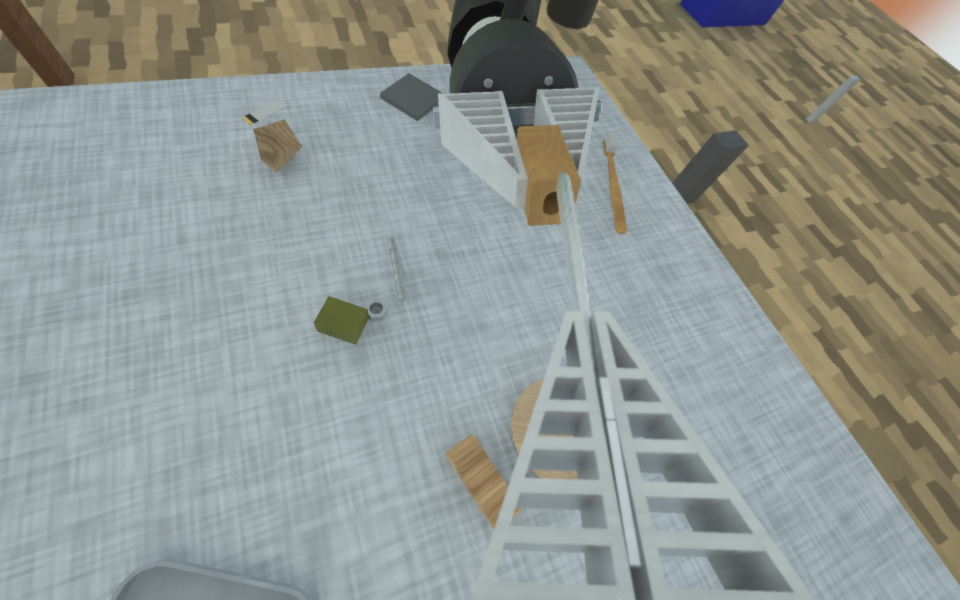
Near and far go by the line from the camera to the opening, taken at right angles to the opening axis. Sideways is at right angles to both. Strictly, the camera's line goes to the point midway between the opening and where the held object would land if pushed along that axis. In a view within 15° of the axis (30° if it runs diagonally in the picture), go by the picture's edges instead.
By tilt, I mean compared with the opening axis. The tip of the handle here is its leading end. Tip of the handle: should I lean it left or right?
Left.
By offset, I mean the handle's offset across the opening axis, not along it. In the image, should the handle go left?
Yes
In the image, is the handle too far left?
No
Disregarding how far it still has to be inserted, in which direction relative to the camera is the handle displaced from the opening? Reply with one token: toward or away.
toward
